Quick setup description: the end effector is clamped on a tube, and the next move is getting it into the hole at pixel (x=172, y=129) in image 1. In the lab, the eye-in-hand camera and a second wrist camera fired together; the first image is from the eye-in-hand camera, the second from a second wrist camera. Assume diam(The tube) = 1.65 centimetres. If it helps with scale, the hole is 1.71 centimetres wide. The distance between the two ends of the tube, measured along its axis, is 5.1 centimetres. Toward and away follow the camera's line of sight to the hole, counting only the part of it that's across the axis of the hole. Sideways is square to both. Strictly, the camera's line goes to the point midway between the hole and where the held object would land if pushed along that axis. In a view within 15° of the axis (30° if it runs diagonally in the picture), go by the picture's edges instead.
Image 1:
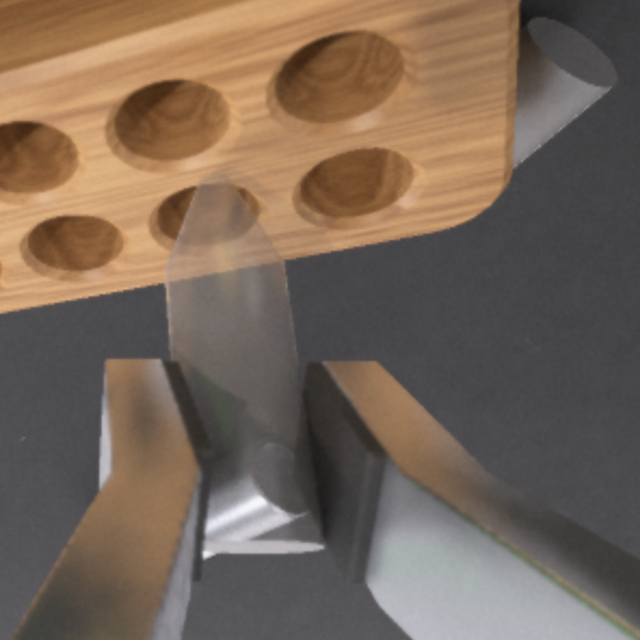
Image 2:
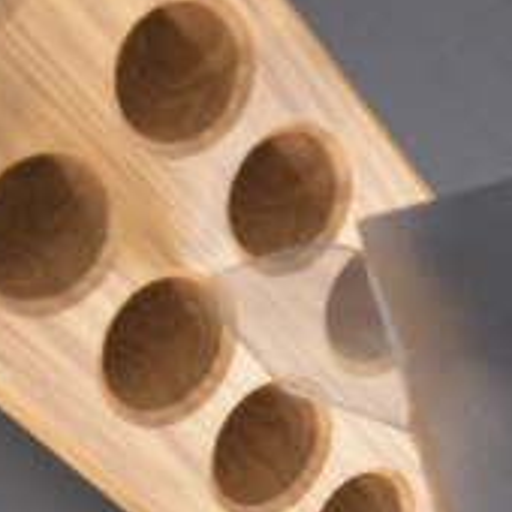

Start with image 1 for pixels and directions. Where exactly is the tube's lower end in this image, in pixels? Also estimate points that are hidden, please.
(214, 178)
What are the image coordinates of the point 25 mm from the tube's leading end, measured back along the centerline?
(230, 338)
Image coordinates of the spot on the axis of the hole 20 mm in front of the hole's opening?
(184, 235)
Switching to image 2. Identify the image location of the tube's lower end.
(214, 288)
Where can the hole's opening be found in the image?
(169, 348)
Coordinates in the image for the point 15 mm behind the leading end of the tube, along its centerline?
(312, 316)
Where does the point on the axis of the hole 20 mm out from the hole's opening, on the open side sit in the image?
(268, 420)
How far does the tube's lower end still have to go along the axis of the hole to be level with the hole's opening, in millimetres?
4.2 mm
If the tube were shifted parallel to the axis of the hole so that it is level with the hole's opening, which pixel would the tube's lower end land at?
(195, 277)
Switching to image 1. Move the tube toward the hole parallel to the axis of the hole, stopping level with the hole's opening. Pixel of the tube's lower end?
(211, 158)
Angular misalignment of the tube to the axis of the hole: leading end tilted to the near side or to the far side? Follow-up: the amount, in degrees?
12° to the near side
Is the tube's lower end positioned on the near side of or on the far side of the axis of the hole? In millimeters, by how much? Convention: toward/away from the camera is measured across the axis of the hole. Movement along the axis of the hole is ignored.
7.5 mm to the far side
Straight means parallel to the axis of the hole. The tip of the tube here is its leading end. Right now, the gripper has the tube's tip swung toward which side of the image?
Right
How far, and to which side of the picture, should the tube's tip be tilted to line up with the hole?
2° to the left
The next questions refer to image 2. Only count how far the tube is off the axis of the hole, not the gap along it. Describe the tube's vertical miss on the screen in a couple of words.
Too far up
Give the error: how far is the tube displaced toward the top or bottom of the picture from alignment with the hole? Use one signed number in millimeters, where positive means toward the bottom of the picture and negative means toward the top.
-8.7 mm
